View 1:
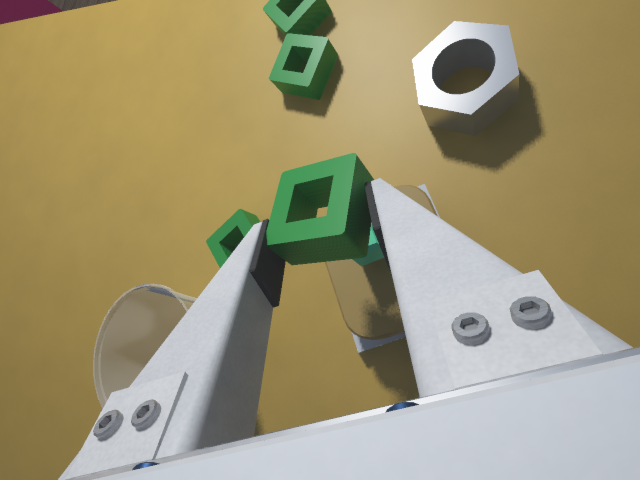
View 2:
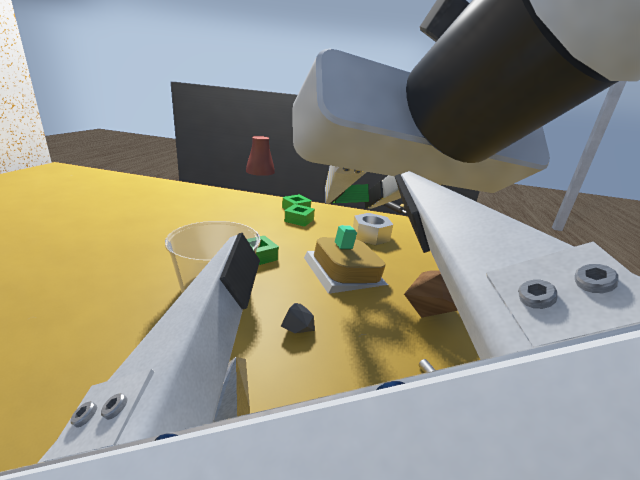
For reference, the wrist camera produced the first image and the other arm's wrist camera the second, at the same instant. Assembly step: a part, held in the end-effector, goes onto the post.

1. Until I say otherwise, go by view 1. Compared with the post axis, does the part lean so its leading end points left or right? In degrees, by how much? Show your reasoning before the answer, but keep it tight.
Leading end at (332, 223)
10 mm back along its center line: (316, 206)
If it were straight, that would be at (323, 214)
The difference has a component of 7.5 px left
At about 3.2 px/mm, that's 7.5 / 3.2 = 2.3 mm
Its back end leans asin(2.3 / 10) = 13° that way, so its leading end points right
Answer: 13° right

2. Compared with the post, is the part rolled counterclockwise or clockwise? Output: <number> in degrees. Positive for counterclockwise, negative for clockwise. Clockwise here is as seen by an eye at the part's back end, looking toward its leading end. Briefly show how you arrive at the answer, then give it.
Across its leading end, its midline runs from (297, 229) to (372, 216)
Matched to the post, that would run from (297, 241) to (371, 203)
So it's rolled about 21° clockwise
Answer: -21

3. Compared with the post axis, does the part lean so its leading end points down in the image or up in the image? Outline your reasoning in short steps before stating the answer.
Leading end at (332, 223)
10 mm back along its center line: (316, 206)
If it were straight, that would be at (323, 214)
The difference has a component of 8.9 px up in the image
At about 3.18 px/mm, that's 8.9 / 3.18 = 2.8 mm
Its back end leans asin(2.8 / 10) = 16° that way, so its leading end points down in the image
Answer: Down

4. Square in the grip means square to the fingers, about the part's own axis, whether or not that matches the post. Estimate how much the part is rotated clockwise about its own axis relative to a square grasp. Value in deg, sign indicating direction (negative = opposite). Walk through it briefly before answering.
Across its leading end, its midline runs from (297, 229) to (372, 216)
Square in the fingers, that would run from (297, 240) to (371, 204)
So it's rolled about 19° clockwise
Answer: 19

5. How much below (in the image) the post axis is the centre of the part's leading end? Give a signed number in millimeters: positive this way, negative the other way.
1.1

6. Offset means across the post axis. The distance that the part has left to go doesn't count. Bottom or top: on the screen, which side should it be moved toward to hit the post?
top

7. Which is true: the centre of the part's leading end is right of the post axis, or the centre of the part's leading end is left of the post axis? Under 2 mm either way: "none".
Left

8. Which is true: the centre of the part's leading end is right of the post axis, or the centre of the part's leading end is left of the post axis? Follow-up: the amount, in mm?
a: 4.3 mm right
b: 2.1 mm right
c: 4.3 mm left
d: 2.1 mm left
c
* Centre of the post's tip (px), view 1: (361, 236)
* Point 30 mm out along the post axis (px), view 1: (339, 211)
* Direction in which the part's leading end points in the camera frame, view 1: [0.51, 0.47, 0.72]
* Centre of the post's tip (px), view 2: (348, 227)
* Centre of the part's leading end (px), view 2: (350, 202)
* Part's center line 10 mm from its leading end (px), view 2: (349, 190)
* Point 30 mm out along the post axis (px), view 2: (356, 194)
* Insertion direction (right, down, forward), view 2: [-0.21, 0.90, 0.37]
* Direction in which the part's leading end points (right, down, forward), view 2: [0.05, 0.99, 0.12]
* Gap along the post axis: 22.8 mm
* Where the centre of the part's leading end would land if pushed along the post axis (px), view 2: (343, 227)
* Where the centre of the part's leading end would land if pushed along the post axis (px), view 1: (350, 240)

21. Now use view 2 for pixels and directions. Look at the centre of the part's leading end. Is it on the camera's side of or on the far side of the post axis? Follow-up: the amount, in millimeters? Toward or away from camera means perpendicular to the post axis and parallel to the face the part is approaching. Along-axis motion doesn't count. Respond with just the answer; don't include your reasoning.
2.0 mm to the camera's side

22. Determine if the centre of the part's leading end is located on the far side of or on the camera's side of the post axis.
Camera's side
